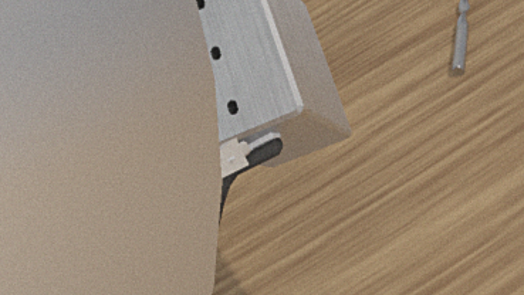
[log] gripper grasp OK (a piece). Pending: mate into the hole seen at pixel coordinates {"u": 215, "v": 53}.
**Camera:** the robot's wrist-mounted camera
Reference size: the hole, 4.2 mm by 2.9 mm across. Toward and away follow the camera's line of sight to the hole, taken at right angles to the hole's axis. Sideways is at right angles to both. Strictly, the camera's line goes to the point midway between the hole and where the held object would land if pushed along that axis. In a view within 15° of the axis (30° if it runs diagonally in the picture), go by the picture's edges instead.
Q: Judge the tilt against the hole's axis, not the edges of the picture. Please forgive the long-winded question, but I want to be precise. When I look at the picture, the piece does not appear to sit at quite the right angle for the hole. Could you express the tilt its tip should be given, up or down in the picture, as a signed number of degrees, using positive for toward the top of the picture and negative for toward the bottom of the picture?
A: -11.4°
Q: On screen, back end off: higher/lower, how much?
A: Lower, 11.4°
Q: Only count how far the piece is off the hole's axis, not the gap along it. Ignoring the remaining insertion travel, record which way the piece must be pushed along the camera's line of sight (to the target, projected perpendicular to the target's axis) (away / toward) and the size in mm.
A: Away, 19.5 mm
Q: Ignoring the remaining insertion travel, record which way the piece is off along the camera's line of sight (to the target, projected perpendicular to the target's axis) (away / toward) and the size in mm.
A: Toward, 19.5 mm
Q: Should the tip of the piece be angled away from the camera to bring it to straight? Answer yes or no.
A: no
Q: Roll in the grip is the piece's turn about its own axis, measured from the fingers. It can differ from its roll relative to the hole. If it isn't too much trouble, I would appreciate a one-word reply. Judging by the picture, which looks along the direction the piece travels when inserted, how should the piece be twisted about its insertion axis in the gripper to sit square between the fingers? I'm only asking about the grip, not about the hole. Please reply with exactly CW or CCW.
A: CW
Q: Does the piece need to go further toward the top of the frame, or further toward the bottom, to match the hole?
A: Further toward the top
